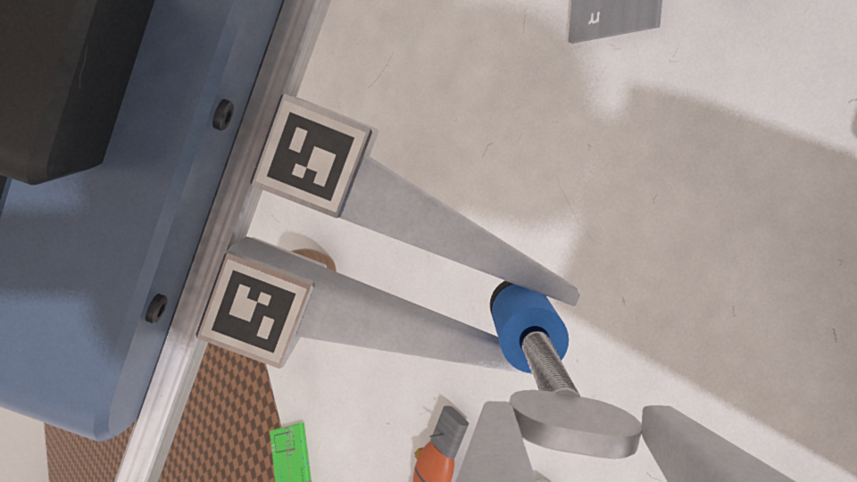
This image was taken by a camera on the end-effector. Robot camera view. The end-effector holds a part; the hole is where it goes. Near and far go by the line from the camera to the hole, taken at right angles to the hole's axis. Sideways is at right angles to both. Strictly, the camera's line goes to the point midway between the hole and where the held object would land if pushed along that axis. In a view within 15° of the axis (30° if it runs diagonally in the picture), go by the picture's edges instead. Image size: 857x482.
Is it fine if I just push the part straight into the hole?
Yes. It's lined up and straight, so push it straight in.
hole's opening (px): x=534, y=340
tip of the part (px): x=536, y=344
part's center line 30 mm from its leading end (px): x=569, y=416
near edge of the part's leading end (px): x=530, y=332
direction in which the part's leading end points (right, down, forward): [0.02, -0.15, 0.99]
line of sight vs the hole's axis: 18.9 degrees
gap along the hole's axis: 2.3 mm
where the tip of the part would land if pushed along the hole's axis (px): x=534, y=340
